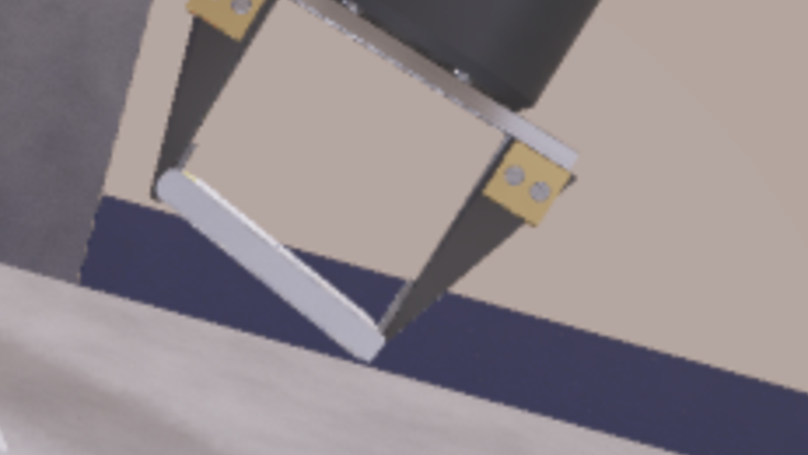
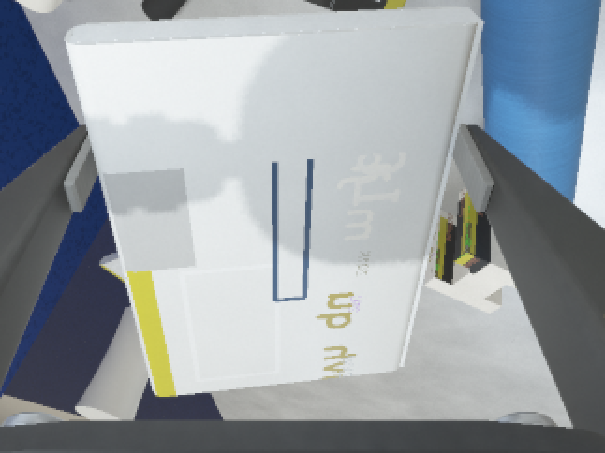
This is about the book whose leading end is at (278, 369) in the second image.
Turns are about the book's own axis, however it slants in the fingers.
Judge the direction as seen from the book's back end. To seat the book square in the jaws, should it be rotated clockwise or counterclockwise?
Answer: clockwise
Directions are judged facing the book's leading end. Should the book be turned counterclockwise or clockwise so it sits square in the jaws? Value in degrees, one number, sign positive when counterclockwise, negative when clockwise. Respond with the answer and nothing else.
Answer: 7
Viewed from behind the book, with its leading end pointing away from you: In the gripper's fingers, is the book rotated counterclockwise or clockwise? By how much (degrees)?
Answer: counterclockwise, 7°
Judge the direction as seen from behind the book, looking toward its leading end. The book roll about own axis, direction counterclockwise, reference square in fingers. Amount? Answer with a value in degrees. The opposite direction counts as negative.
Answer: 7
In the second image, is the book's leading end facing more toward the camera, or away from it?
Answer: away
